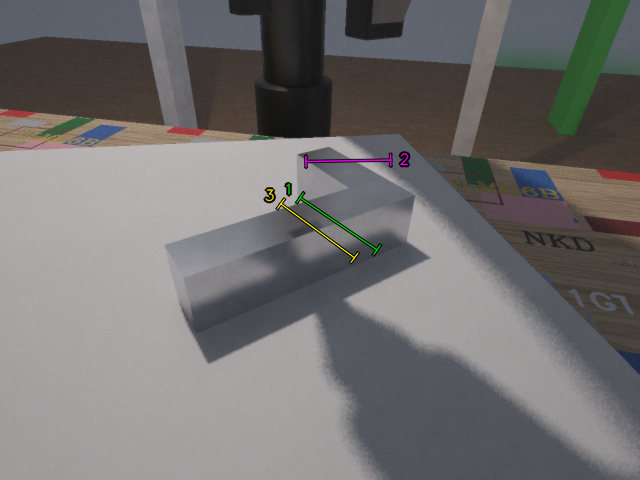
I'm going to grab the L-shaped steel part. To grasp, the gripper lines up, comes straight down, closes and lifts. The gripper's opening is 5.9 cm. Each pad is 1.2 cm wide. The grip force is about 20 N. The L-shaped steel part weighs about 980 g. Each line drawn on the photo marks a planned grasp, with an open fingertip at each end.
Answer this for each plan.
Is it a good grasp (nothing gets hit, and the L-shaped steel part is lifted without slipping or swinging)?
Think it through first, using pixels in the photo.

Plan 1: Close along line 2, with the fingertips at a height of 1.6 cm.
Open fingertips: [305, 161] and [390, 160]
Way in: clear.
Between the pads: nothing. They close 0.3 cm to the side of it.
Answer: No.
